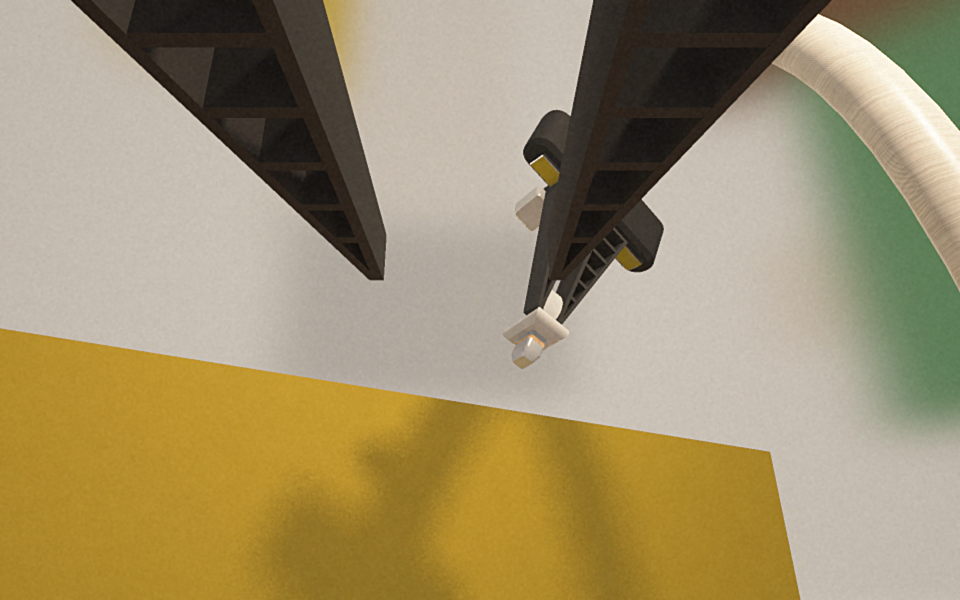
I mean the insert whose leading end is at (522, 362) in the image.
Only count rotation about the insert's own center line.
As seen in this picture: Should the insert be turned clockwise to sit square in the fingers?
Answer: Yes

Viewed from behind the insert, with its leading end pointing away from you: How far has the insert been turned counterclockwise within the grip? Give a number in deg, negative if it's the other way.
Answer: -8

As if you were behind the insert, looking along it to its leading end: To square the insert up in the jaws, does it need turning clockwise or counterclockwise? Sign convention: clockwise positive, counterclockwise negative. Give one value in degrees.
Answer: -8
